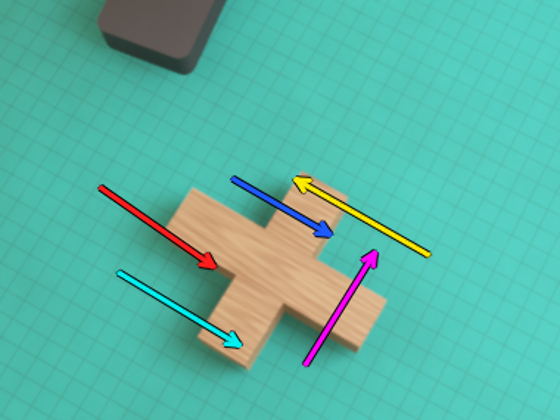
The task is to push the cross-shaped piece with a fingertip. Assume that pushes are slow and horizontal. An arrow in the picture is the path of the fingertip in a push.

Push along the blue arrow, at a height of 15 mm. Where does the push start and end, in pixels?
From [233, 179] to [329, 234]

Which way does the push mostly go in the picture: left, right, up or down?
right

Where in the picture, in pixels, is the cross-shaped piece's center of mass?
[275, 271]

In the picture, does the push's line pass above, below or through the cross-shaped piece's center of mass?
Above it

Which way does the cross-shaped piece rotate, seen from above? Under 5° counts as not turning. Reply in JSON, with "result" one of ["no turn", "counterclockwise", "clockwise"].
{"result": "clockwise"}
